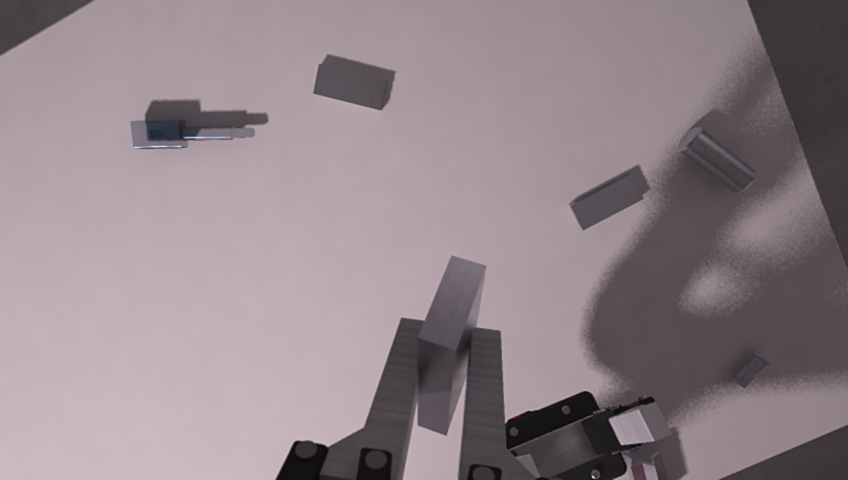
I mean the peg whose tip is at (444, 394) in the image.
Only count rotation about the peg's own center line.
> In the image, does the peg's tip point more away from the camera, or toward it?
Away

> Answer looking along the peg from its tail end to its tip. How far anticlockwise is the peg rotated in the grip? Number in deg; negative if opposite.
-12

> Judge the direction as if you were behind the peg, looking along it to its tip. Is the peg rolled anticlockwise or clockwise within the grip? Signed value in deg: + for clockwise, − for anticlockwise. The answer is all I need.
+12

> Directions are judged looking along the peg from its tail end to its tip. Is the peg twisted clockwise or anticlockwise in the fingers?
Clockwise

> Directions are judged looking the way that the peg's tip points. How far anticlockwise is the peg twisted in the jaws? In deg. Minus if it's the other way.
-12
